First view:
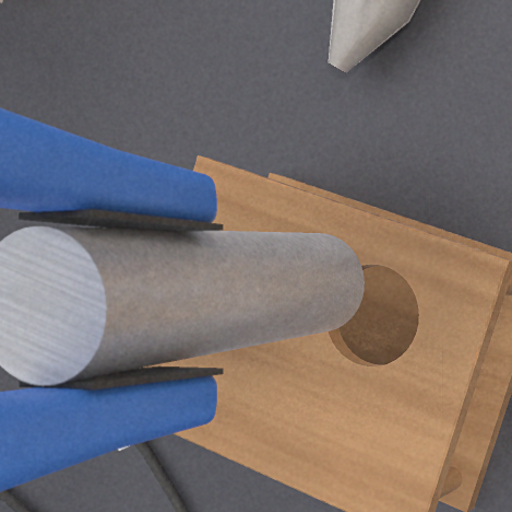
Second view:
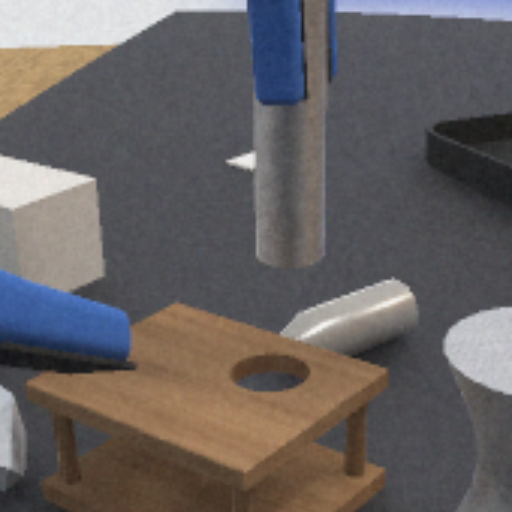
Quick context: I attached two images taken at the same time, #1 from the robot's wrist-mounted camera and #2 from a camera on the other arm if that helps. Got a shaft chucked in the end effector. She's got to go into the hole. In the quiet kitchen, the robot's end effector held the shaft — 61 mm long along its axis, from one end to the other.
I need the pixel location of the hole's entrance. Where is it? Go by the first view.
(371, 315)

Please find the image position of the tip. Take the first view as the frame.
(318, 282)

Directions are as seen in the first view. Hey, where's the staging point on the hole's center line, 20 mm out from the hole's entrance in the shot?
(321, 317)

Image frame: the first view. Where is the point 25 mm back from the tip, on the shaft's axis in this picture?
(235, 289)

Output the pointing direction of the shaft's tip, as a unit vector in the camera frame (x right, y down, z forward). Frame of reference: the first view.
[0.31, -0.05, 0.95]

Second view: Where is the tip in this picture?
(290, 253)

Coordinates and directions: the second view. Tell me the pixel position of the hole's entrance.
(269, 372)

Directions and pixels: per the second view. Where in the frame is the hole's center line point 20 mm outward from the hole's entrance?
(267, 294)

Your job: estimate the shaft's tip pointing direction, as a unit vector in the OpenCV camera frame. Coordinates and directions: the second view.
[-0.03, 0.80, 0.60]

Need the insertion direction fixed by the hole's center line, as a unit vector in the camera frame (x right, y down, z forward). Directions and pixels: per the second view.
[-0.03, 0.83, 0.55]

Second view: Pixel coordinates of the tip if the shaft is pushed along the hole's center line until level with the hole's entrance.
(292, 364)

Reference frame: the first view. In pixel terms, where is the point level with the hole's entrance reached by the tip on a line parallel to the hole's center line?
(390, 285)

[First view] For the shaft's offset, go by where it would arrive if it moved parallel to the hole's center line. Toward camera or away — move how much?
3.8 mm away from the camera.

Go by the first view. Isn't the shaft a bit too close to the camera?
Yes

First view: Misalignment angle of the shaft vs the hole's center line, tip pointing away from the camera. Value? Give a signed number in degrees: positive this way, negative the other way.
1.1

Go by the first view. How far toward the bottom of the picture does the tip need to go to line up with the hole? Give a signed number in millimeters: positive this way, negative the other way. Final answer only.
5.6

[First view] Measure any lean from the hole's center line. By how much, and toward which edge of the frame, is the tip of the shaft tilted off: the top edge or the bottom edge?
3.0° toward the top edge

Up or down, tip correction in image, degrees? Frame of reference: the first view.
Down 3.0°
